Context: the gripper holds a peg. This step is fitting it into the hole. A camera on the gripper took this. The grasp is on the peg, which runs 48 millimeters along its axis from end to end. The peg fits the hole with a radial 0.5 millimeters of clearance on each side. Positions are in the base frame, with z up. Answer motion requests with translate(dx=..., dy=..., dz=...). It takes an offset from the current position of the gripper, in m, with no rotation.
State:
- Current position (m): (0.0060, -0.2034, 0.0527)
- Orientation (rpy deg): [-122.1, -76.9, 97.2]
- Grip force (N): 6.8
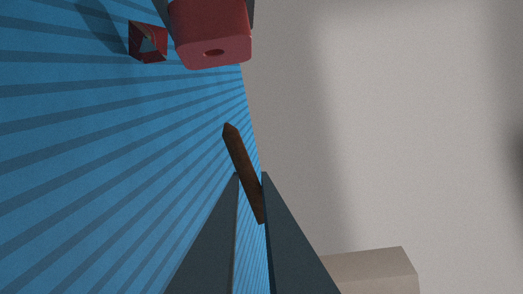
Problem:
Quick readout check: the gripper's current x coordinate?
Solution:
0.0060 m
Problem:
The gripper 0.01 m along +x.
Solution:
translate(dx=0.0100, dy=0.0000, dz=0.0000)
